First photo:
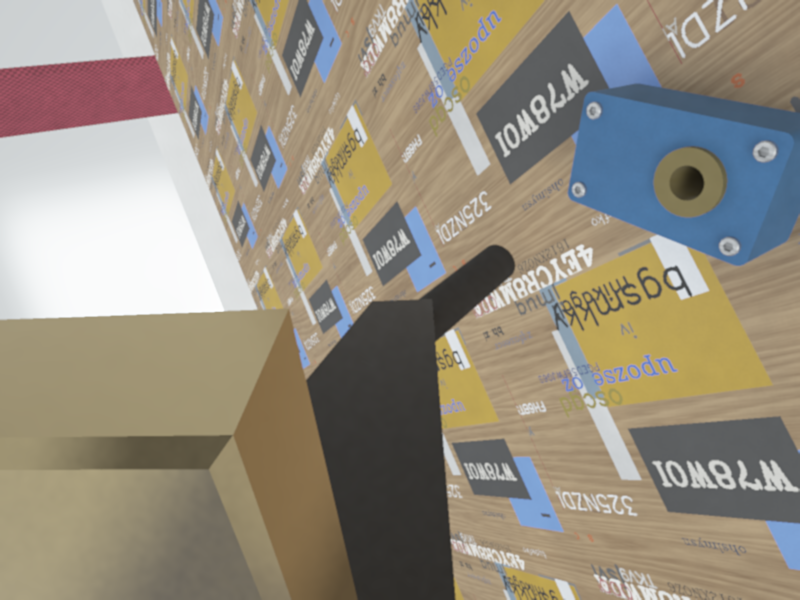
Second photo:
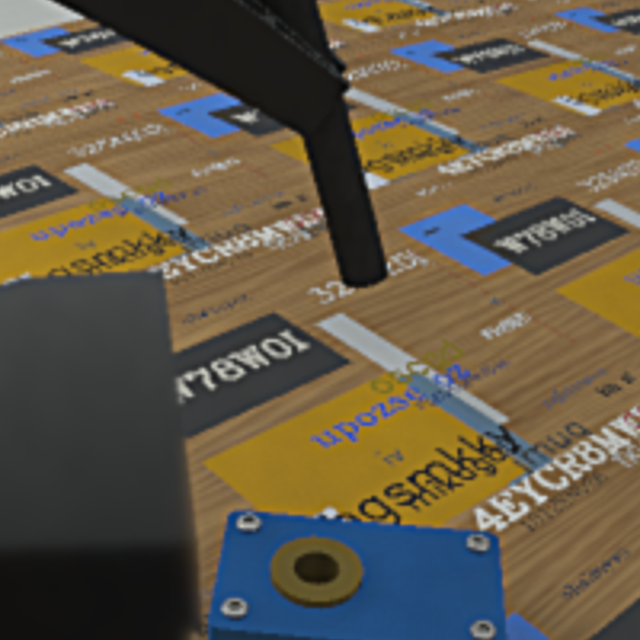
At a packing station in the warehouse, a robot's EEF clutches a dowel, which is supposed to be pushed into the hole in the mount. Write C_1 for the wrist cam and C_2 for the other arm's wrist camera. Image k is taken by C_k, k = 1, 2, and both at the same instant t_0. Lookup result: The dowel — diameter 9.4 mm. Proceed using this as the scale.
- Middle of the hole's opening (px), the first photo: [686, 183]
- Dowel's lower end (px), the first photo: [498, 261]
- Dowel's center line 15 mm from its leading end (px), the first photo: [465, 288]
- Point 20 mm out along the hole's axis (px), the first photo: [646, 197]
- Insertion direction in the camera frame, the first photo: [0.83, -0.30, 0.47]
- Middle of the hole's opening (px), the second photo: [316, 568]
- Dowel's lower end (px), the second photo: [365, 276]
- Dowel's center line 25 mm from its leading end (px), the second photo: [334, 157]
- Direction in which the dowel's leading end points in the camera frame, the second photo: [0.33, 0.80, 0.50]
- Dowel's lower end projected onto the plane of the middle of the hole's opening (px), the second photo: [339, 549]
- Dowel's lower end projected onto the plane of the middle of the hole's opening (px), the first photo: [665, 199]
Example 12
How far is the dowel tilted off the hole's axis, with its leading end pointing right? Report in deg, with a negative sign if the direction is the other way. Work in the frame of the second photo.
17
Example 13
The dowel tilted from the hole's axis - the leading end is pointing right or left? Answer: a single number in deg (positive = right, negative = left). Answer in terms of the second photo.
17
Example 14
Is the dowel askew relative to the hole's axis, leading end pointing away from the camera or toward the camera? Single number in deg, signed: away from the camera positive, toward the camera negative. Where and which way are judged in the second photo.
-2
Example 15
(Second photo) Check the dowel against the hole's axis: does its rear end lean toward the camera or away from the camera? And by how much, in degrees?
2° away
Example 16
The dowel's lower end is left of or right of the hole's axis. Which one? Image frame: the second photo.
Right
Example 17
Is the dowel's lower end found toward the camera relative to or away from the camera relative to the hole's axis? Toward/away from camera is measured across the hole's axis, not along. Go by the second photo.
Away
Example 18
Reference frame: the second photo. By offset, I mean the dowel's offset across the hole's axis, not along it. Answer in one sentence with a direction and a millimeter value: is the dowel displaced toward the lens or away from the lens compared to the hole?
It is displaced 7 mm away from the lens.
